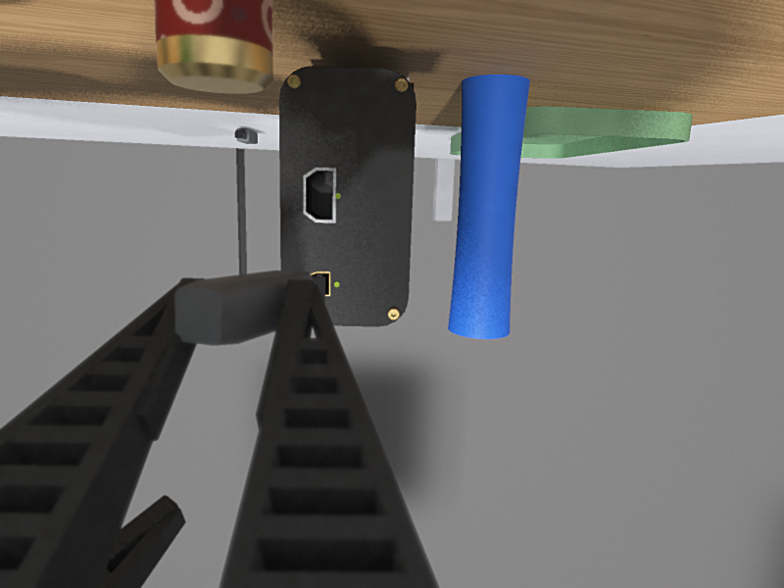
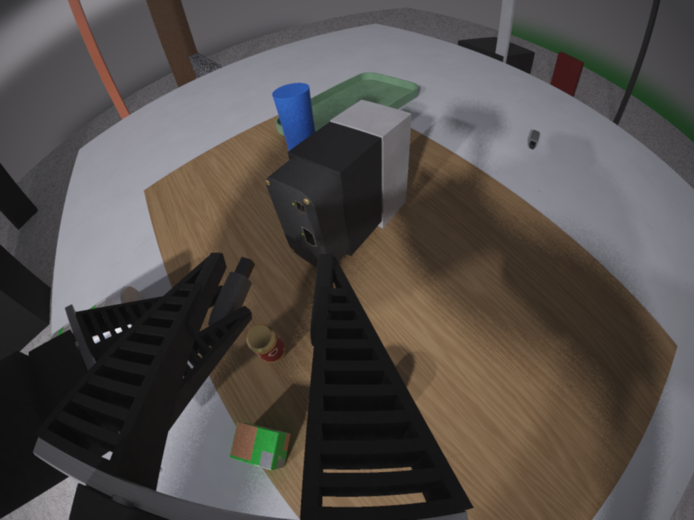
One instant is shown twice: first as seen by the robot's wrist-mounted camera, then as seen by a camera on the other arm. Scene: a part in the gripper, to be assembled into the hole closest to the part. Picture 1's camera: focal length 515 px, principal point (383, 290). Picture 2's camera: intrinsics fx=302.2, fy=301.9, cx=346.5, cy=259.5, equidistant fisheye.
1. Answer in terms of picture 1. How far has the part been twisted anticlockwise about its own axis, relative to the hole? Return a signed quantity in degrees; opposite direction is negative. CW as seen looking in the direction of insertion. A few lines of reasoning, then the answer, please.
Across its tip, its midline runs from (313, 304) to (313, 276)
Matched to the hole, that would run from (313, 304) to (314, 276)
So it's rolled about 1° anticlockwise
Answer: 1
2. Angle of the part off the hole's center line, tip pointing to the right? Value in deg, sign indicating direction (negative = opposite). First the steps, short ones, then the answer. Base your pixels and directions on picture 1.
Tip at (313, 290)
30 mm back along its center line: (251, 304)
If it were straight, that would be at (297, 317)
The difference has a component of 47.5 px to the left
At about 4.53 px/mm, that's 47.5 / 4.53 = 10.5 mm
Its back end leans asin(10.5 / 30) = 20° that way, so its tip points to the right
Answer: 20
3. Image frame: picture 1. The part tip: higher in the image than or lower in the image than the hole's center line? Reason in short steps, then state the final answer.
Tip at (313, 290), hole at (319, 283)
Gap along the axis ≈ 47.9 mm
Pushed straight in, it lands at (329, 264)
Its miss has a component of 19.0 px toward the top of the picture
Scale that way ≈ 2.67 px/mm
Offset = 19.0 / 2.67 = 7.1 mm
Answer: higher
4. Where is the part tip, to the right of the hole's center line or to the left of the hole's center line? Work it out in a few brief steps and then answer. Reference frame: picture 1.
Tip at (313, 290), hole at (319, 283)
Gap along the axis ≈ 47.9 mm
Pushed straight in, it lands at (329, 264)
Its miss has a component of 10.9 px to the right
Scale that way ≈ 2.71 px/mm
Offset = 10.9 / 2.71 = 4.0 mm
Answer: right
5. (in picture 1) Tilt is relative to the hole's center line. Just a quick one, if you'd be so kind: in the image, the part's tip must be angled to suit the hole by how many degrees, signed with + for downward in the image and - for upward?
-5°
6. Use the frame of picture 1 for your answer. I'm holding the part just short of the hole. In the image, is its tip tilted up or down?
Down
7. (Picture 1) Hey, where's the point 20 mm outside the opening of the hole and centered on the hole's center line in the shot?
(312, 294)
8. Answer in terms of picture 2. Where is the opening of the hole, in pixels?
(300, 207)
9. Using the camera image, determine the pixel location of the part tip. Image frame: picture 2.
(248, 260)
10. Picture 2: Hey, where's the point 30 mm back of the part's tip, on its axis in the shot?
(229, 303)
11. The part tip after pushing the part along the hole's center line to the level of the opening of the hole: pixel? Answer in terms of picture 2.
(298, 212)
